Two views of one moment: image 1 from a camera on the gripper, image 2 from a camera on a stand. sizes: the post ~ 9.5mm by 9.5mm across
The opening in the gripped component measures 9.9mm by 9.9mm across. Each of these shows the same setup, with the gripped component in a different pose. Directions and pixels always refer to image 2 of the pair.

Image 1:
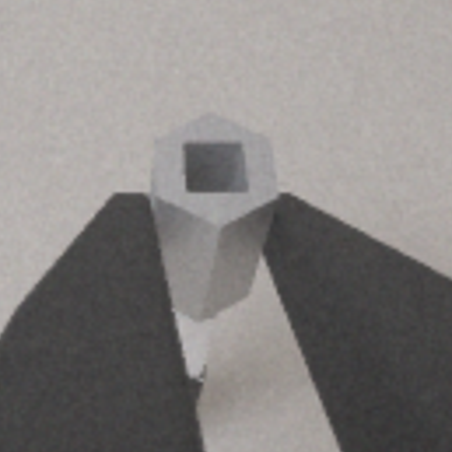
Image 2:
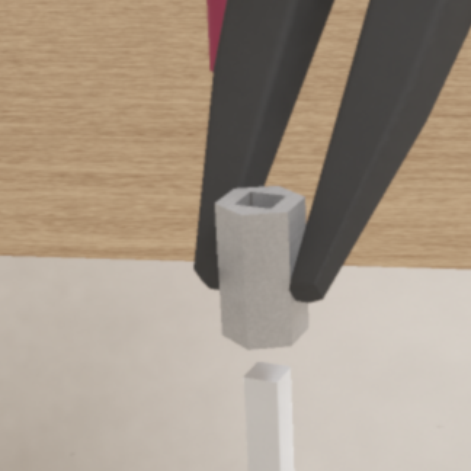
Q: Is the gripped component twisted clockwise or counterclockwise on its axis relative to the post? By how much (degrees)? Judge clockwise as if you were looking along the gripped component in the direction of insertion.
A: 0°
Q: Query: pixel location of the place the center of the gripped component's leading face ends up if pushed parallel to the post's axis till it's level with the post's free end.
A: (267, 371)

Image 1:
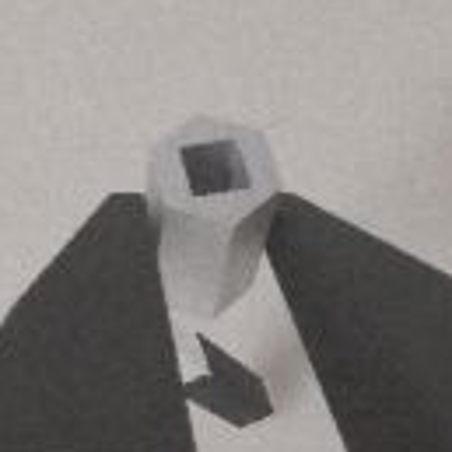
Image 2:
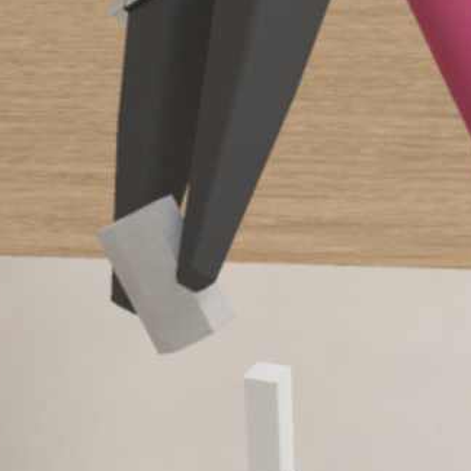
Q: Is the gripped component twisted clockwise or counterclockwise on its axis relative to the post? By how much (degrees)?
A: Clockwise, 3°
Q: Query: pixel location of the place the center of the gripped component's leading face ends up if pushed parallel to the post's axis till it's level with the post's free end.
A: (198, 359)

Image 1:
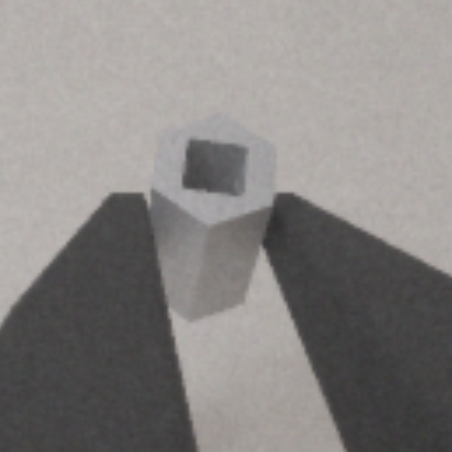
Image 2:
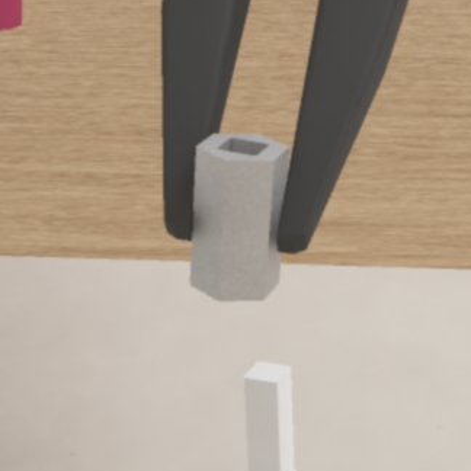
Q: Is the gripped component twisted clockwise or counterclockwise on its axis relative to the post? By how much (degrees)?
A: Counterclockwise, 4°
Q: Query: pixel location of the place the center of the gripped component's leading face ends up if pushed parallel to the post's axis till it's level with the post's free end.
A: (239, 384)

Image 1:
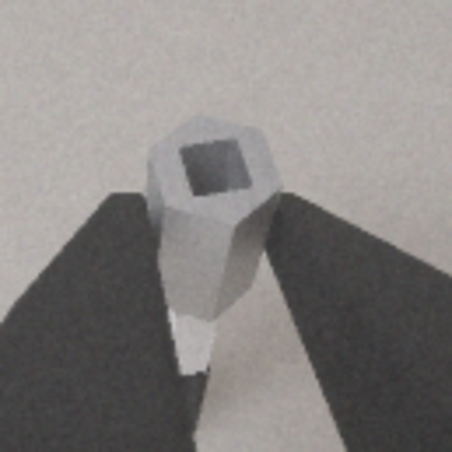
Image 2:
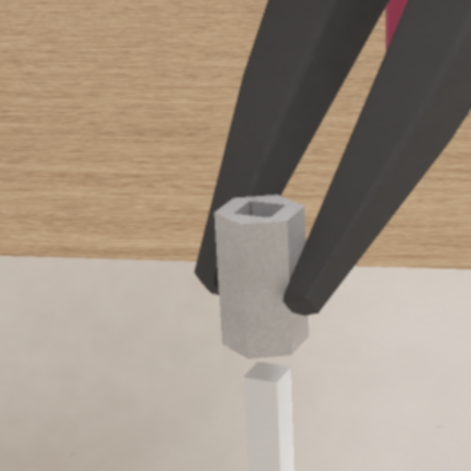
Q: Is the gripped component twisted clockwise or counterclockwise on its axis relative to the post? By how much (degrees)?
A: 0°
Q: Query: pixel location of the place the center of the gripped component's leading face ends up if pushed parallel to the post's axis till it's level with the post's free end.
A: (267, 372)
